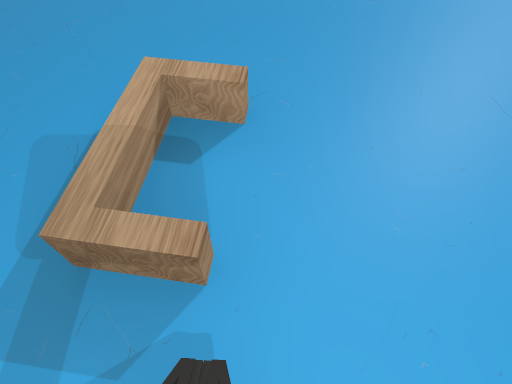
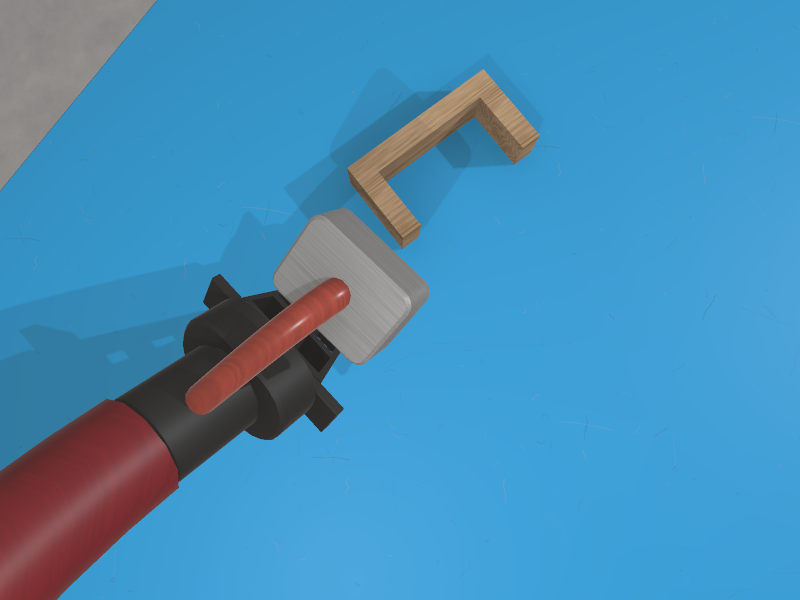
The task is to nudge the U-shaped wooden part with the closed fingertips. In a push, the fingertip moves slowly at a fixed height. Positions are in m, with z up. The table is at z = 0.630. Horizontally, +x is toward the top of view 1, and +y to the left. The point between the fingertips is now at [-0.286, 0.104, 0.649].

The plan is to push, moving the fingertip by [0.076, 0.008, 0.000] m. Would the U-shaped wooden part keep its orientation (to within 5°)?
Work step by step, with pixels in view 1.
The push goes from [203, 366] to [200, 171].
In view 1, it goes mostly up.
The center of mass is at [152, 152]. Projected to the push's height, it's at [150, 145].
The push's line passes right of the center of mass.
Pushing up, right of the center of mass, turns it counterclockwise.
Answer: No
